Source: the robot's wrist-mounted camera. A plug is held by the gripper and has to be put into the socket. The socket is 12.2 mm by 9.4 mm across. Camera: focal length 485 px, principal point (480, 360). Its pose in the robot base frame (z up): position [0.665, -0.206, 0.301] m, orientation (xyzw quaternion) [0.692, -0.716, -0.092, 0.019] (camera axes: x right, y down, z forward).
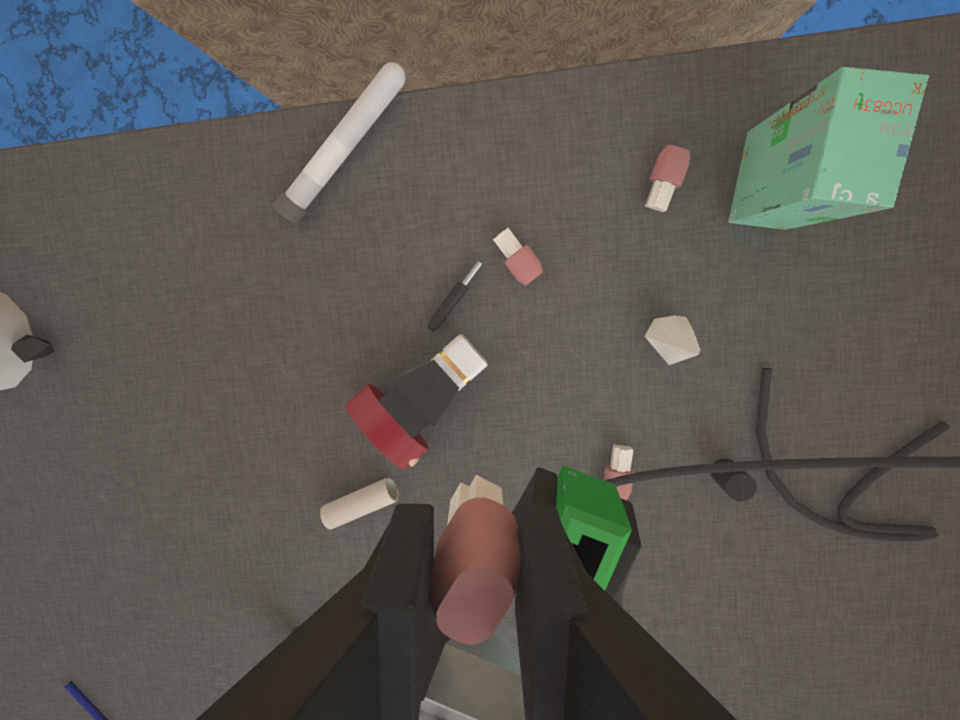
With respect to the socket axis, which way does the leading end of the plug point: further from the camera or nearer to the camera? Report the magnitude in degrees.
Nearer, 2.8°

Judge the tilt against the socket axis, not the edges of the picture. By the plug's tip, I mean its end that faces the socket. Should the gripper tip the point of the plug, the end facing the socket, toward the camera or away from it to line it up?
Away from it

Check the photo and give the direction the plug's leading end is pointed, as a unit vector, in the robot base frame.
[0.04, 0.10, -0.99]

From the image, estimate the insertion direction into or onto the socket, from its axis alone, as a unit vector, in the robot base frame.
[-0.01, -0.03, -1.00]

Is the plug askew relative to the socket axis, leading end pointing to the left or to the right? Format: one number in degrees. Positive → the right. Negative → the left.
-7.4

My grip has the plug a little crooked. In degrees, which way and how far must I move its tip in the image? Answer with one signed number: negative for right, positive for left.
-7.4°

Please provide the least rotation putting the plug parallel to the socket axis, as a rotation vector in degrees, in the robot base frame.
[-7, 3, 0]

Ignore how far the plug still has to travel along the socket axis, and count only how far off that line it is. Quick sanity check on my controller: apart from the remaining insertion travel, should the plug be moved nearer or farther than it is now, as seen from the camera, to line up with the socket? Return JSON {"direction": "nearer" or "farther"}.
{"direction": "farther"}

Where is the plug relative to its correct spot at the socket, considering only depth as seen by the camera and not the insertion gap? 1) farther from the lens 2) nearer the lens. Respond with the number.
2

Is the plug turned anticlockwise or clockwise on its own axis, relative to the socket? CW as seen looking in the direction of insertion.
Clockwise

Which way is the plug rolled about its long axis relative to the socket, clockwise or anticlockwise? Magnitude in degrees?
Clockwise, 9.9°

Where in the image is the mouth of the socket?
(587, 559)

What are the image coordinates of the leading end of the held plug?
(476, 501)

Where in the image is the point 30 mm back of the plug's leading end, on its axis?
(475, 587)

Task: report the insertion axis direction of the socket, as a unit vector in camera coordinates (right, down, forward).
[0.13, -0.15, 0.98]

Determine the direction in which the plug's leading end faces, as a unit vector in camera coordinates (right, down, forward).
[0.00, -0.20, 0.98]

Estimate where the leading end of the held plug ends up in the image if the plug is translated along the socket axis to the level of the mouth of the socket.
(484, 475)

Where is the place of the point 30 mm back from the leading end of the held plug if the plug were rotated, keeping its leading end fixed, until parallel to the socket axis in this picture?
(452, 578)
